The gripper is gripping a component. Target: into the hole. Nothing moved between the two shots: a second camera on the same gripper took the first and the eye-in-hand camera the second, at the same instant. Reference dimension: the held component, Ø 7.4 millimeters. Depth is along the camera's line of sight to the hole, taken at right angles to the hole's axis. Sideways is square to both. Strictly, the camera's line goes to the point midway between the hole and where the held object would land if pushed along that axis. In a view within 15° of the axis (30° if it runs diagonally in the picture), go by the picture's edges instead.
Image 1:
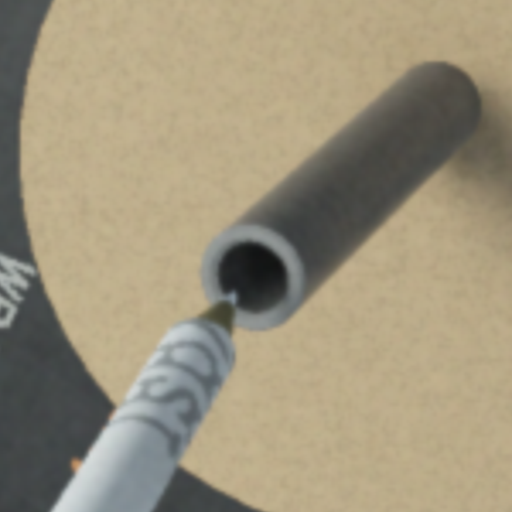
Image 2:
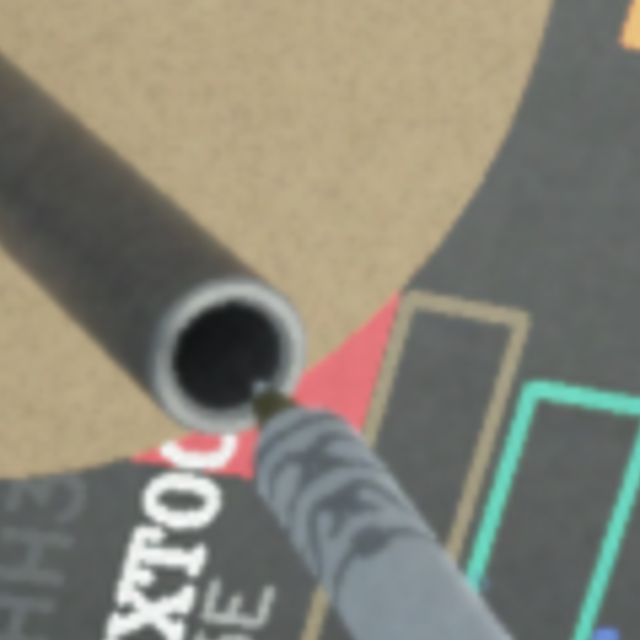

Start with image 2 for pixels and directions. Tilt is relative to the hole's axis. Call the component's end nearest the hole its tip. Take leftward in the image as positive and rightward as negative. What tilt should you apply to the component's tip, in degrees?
8°
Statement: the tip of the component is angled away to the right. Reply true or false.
true
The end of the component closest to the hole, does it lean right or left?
It leans right.
